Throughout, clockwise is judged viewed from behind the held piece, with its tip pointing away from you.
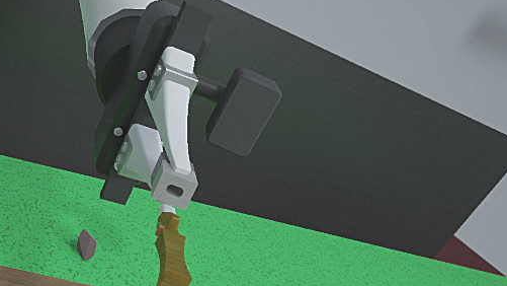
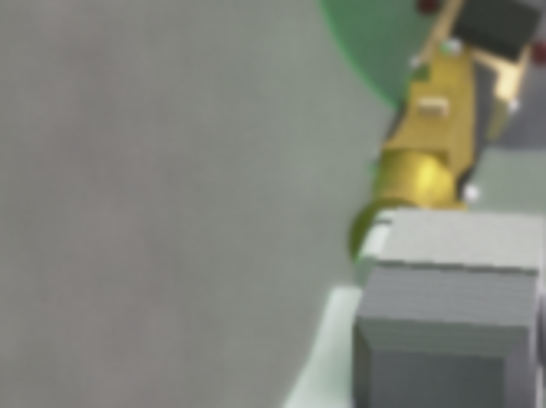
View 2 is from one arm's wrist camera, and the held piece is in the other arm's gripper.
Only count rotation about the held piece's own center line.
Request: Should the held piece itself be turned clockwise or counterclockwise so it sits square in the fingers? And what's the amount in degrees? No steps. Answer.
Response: 22° counterclockwise
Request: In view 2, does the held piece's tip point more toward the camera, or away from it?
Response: toward
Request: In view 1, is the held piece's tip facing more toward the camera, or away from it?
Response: away
